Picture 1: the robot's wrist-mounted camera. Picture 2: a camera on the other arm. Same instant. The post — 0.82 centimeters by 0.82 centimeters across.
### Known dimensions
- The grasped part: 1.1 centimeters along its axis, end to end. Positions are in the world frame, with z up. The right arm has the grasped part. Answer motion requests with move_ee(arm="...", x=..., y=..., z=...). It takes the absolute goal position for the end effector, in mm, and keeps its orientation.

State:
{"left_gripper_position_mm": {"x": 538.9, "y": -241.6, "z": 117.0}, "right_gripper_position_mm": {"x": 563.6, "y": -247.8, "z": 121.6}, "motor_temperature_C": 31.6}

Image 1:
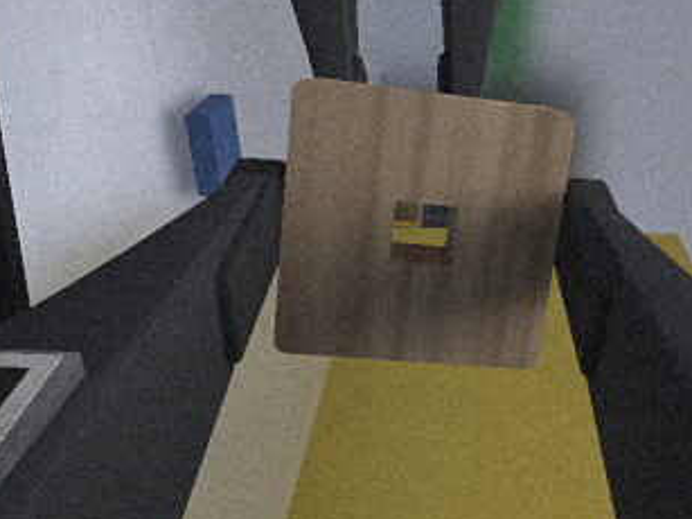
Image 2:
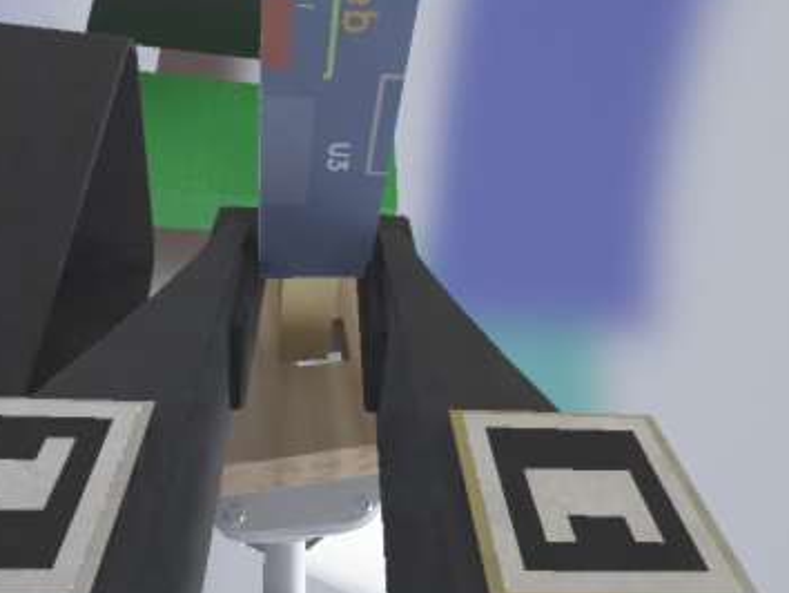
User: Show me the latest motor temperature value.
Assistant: 31.6 C
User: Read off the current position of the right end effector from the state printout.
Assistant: {"x": 563.6, "y": -247.8, "z": 121.6}
